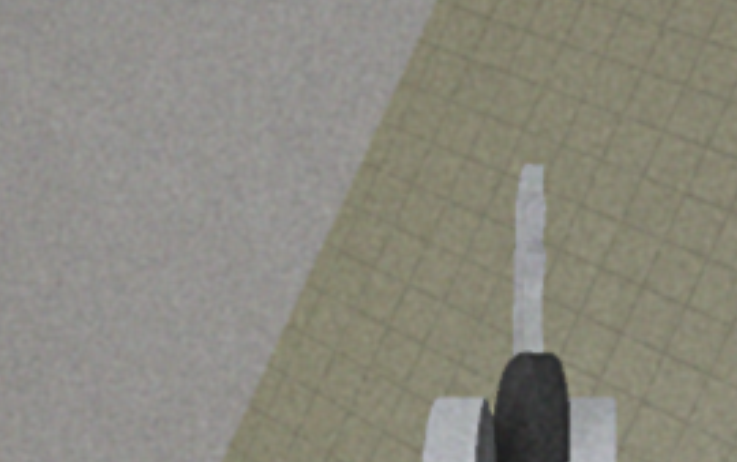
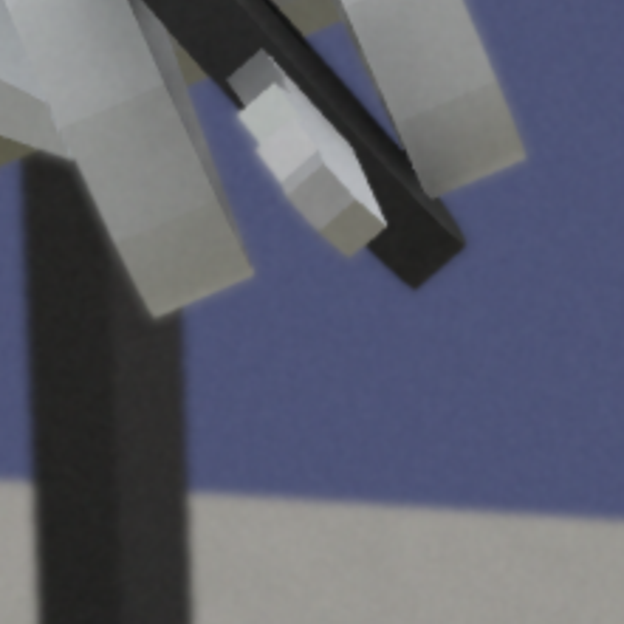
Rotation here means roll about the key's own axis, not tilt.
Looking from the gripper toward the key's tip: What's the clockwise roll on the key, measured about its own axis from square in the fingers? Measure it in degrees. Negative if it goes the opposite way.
18

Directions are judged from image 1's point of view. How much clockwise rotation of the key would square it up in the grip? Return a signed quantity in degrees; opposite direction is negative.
-18

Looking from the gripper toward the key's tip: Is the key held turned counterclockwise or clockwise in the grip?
Clockwise
